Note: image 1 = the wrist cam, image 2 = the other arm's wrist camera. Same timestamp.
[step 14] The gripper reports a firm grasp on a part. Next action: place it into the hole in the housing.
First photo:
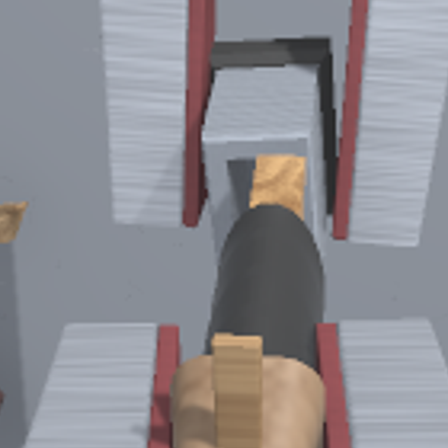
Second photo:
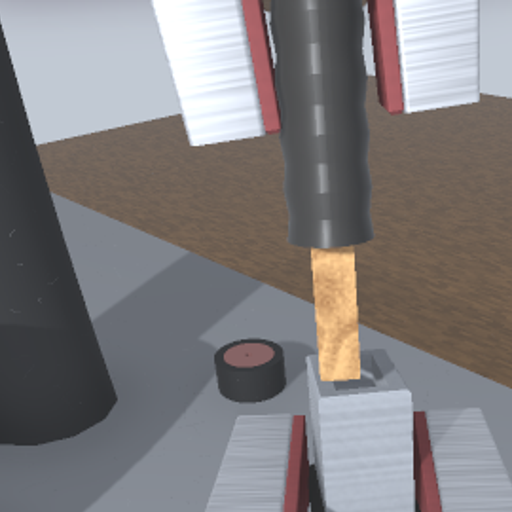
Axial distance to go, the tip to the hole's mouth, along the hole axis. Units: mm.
1 mm
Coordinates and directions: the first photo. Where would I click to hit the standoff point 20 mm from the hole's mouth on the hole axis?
(248, 316)
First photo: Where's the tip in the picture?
(281, 203)
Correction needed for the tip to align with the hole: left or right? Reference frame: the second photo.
right
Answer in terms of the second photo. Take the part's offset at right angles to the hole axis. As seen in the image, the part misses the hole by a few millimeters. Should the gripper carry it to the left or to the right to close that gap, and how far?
To the right, 2 mm
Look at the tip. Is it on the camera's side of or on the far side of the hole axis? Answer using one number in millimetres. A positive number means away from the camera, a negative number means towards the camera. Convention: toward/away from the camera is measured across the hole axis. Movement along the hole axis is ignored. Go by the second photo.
-3
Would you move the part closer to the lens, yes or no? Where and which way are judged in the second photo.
No
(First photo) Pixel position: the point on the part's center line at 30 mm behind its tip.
(261, 374)
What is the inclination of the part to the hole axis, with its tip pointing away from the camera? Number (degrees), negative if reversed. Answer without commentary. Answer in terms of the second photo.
-2
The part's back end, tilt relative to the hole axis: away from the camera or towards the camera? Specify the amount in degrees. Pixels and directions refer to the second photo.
away, 2°
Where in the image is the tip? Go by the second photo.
(339, 367)
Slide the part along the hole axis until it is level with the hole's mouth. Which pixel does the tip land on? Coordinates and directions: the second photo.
(339, 377)
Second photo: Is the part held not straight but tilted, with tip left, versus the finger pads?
yes
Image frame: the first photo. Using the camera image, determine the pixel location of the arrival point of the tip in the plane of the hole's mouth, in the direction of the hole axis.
(282, 197)
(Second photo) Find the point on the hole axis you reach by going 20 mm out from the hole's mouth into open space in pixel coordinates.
(346, 222)
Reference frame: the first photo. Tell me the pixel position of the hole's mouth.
(263, 216)
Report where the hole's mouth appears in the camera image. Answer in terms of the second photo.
(354, 370)
